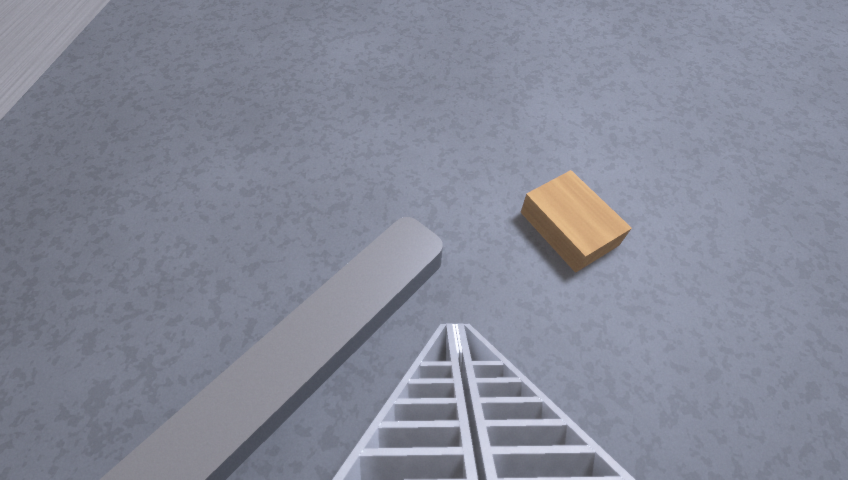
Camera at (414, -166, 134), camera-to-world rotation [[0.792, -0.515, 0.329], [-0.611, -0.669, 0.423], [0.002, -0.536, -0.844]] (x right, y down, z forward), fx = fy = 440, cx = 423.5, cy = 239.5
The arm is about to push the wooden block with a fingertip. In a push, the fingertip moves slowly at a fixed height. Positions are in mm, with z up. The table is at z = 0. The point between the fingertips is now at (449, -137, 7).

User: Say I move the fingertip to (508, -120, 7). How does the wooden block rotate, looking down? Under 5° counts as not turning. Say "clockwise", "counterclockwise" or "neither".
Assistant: clockwise

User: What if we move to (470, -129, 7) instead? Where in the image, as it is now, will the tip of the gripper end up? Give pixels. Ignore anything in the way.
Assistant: (491, 285)
